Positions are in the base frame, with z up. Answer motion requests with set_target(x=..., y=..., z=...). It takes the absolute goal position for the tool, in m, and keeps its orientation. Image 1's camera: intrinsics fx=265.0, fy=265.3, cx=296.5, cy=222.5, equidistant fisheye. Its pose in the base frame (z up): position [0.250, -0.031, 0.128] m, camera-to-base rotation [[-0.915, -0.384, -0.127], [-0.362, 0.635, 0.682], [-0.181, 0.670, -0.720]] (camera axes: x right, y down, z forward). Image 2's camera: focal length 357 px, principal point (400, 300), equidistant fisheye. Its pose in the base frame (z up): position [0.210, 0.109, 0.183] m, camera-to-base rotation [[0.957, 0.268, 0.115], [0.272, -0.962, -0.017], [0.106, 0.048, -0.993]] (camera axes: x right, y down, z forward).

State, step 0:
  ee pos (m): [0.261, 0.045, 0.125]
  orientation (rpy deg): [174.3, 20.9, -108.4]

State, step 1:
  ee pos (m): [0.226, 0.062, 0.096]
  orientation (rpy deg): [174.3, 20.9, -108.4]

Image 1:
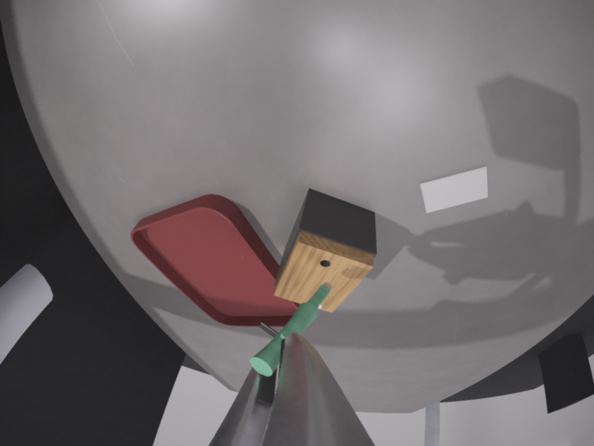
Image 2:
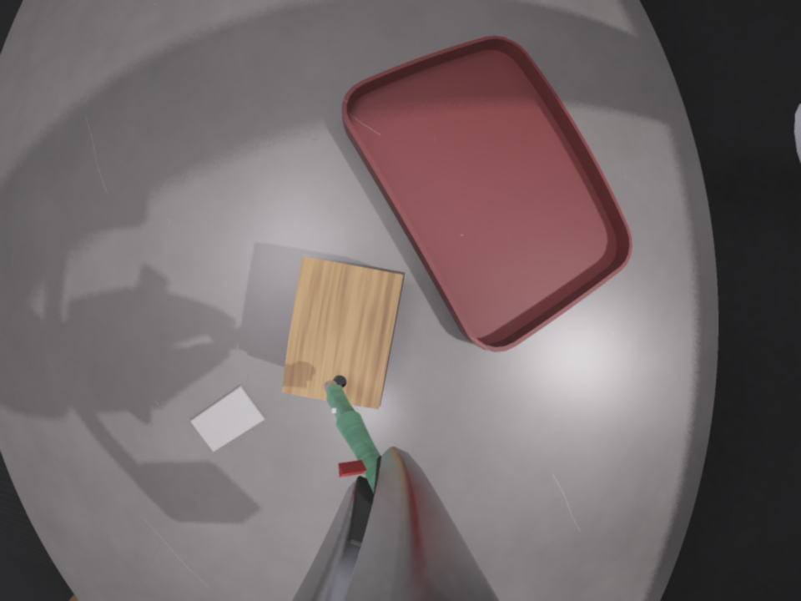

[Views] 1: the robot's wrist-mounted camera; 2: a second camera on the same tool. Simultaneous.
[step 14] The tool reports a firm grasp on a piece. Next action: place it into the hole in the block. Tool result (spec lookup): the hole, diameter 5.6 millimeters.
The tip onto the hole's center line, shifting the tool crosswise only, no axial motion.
set_target(x=0.229, y=0.061, z=0.096)

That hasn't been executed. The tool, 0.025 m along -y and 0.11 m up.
set_target(x=0.226, y=0.037, z=0.206)

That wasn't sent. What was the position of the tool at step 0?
[0.261, 0.045, 0.125]

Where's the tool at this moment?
[0.226, 0.062, 0.096]
